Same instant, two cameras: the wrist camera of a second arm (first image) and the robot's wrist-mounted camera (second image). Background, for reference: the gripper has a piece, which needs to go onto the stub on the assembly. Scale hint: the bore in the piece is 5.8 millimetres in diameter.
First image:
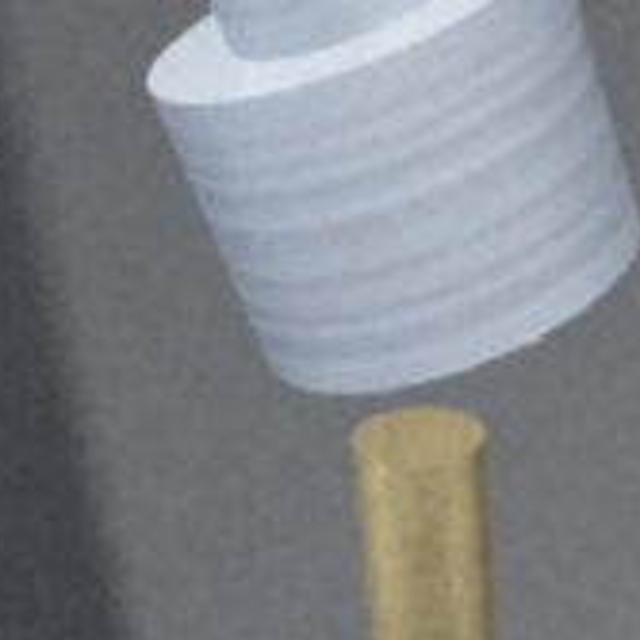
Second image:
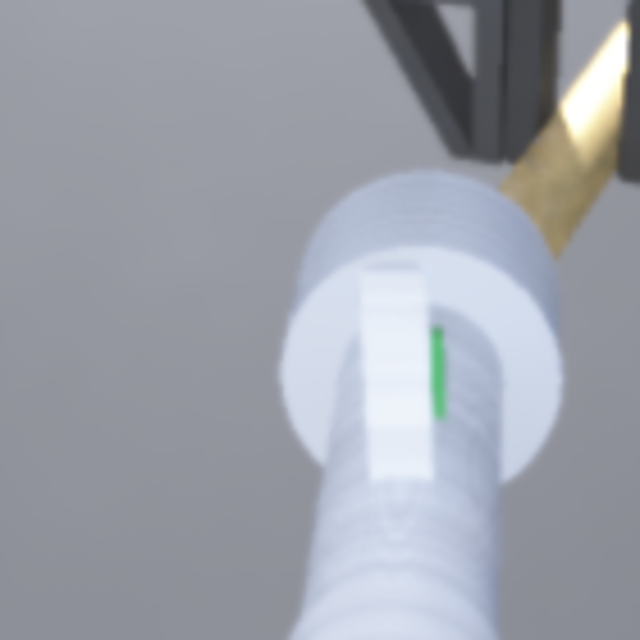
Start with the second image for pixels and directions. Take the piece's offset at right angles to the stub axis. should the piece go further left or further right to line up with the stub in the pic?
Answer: further right

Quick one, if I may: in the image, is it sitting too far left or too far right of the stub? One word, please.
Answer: left

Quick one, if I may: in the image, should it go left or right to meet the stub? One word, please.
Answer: right

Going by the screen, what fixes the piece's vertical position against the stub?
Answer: Bring it lower

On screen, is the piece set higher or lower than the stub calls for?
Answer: higher

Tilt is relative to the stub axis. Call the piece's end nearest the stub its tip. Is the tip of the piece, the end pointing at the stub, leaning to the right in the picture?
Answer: No

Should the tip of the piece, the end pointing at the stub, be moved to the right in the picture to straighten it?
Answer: Yes
